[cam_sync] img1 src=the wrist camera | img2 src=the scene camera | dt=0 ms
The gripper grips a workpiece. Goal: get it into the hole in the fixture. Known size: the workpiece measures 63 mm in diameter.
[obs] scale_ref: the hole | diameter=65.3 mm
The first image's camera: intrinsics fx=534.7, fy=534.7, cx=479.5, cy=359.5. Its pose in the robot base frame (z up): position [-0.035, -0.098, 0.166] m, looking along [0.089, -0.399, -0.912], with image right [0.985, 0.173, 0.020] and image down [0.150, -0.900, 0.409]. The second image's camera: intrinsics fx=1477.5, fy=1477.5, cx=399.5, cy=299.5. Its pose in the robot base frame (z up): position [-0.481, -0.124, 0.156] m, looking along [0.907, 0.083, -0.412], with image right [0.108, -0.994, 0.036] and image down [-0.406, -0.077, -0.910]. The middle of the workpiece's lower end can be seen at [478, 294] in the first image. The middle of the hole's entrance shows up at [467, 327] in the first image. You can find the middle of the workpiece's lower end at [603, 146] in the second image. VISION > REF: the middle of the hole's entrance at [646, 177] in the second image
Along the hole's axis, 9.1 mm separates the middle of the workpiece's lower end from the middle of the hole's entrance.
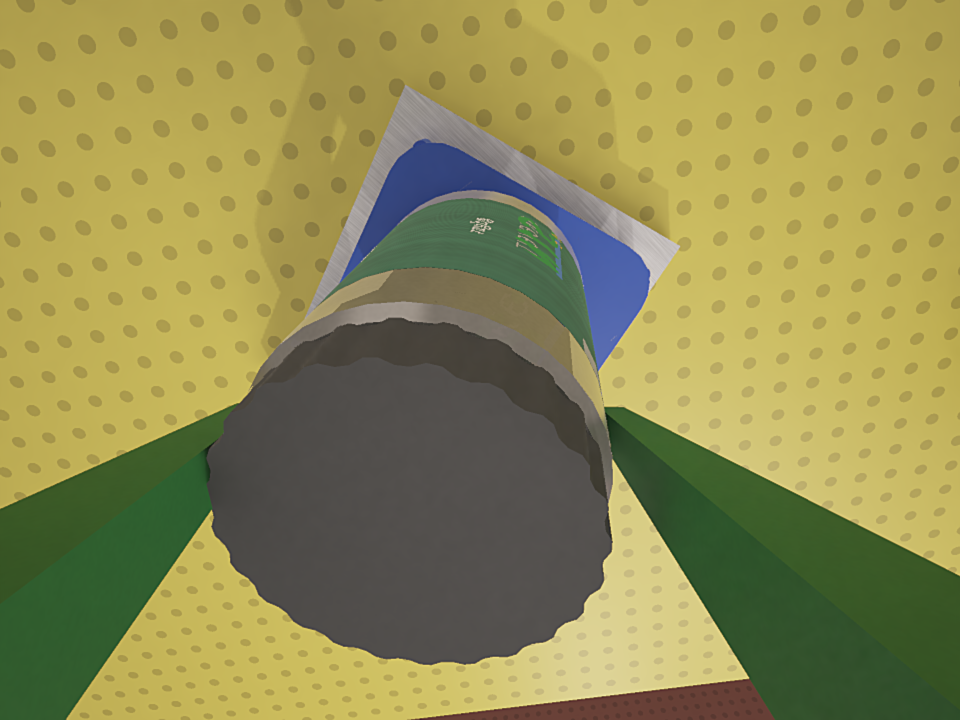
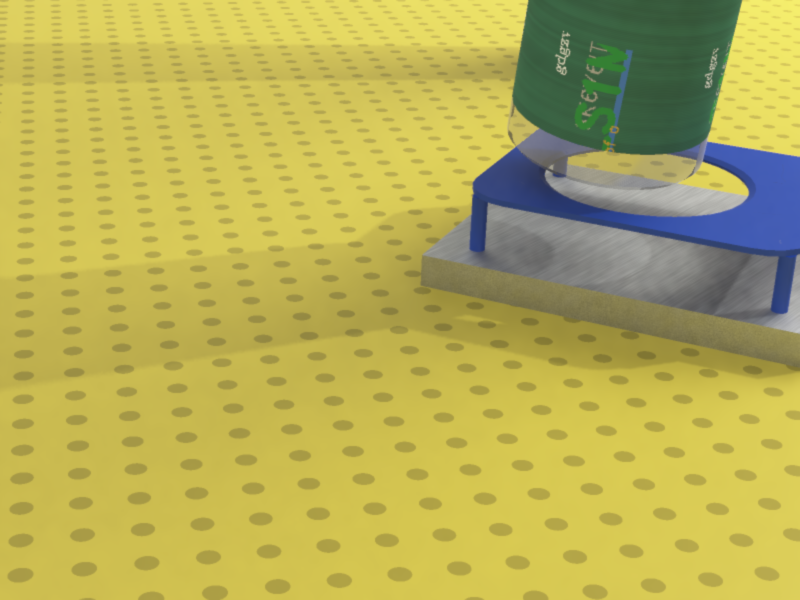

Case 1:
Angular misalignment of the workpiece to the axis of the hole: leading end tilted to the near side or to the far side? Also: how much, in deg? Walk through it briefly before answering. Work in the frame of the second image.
Leading end at [603, 146]
30 mm back along its center line: [621, 59]
If it were straight, that would be at [612, 55]
The difference has a component of 2.7 px to the near side
At about 0.82 px/mm, that's 2.7 / 0.82 = 3.3 mm
Its rear end leans asin(3.3 / 30) = 6° that way, so its leading end points to the far side
Answer: far side, 6 deg
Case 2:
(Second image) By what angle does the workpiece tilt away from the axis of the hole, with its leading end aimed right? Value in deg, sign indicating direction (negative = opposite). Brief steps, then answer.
Leading end at [603, 146]
30 mm back along its center line: [621, 59]
If it were straight, that would be at [612, 55]
The difference has a component of 9.7 px right
At about 3.24 px/mm, that's 9.7 / 3.24 = 3.0 mm
Its rear end leans asin(3.0 / 30) = 6° that way, so its leading end points left
Answer: -6
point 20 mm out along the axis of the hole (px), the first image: [467, 351]
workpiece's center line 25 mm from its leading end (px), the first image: [467, 328]
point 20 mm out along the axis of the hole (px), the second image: [653, 117]
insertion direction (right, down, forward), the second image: [-0.04, 0.91, 0.41]
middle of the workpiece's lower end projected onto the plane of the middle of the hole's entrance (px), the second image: [600, 173]
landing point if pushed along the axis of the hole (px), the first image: [478, 286]
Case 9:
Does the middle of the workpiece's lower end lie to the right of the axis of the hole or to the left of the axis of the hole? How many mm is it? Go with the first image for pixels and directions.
right, 3.8 mm
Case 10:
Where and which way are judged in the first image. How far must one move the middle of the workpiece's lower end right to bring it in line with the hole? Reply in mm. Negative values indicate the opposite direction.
-3.8
